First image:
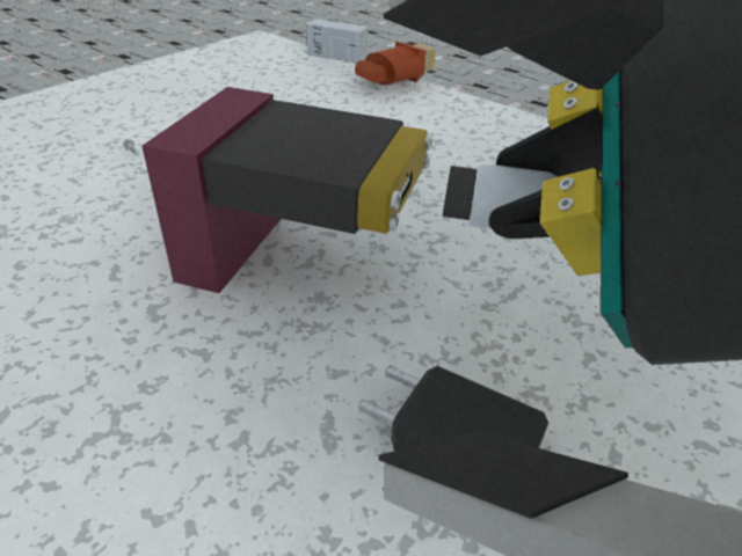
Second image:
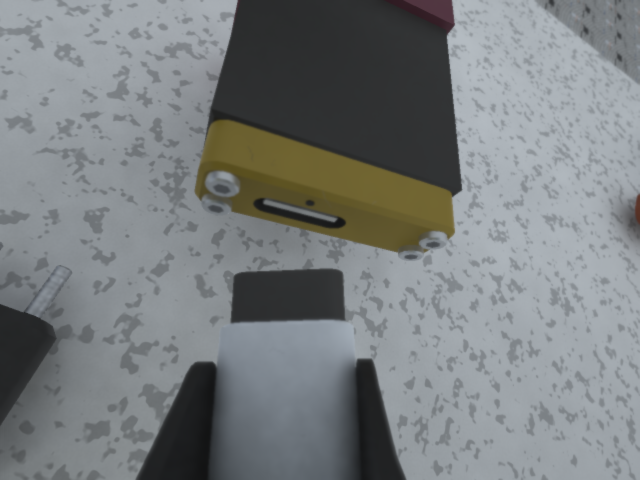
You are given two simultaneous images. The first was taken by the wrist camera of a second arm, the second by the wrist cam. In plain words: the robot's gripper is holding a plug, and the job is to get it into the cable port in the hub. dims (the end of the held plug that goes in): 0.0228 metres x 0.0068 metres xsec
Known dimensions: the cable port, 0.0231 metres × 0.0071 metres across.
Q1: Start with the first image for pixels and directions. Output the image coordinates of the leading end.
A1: (446, 190)
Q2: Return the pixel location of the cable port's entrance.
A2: (405, 188)
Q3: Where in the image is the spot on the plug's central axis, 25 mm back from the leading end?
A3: (511, 199)
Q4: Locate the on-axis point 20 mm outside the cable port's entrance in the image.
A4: (454, 198)
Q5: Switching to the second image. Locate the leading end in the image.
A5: (288, 274)
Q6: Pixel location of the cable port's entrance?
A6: (300, 214)
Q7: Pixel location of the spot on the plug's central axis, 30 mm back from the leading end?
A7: (286, 438)
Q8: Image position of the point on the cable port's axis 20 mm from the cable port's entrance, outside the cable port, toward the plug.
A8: (291, 295)
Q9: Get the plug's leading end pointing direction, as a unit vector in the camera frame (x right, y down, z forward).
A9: [-0.02, -0.92, 0.38]
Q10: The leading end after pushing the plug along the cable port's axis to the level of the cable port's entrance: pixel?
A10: (296, 204)
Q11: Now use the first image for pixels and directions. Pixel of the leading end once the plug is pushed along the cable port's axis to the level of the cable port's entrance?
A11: (404, 182)
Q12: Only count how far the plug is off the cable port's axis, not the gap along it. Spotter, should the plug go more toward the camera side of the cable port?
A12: No
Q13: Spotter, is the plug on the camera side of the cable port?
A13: Yes
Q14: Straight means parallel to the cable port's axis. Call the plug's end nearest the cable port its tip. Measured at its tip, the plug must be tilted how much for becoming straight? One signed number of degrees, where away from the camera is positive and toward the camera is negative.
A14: +6°
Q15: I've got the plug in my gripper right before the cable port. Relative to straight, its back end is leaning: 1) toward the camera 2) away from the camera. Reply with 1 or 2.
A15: 2
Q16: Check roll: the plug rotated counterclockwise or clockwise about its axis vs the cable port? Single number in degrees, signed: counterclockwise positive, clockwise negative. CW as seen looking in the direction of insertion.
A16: 26
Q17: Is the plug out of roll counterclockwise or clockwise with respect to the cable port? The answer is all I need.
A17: counterclockwise
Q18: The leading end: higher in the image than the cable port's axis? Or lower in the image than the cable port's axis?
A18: higher
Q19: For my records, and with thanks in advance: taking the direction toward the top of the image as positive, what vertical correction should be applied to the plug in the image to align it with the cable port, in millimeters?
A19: -2.2 mm
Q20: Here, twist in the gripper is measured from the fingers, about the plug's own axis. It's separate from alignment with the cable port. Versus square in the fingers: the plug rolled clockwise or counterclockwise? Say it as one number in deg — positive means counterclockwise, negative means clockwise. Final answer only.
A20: 4
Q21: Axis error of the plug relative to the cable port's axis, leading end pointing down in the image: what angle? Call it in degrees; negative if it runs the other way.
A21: 3
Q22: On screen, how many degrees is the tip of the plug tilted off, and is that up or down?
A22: 3°, down
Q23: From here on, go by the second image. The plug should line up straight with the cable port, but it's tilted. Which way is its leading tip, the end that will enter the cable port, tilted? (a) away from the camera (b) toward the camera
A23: b
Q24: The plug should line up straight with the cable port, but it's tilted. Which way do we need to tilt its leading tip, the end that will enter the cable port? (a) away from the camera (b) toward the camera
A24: a
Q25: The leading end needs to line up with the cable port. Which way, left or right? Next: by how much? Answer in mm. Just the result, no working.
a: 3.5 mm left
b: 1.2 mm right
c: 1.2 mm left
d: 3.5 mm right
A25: b
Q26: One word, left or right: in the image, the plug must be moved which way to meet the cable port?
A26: right
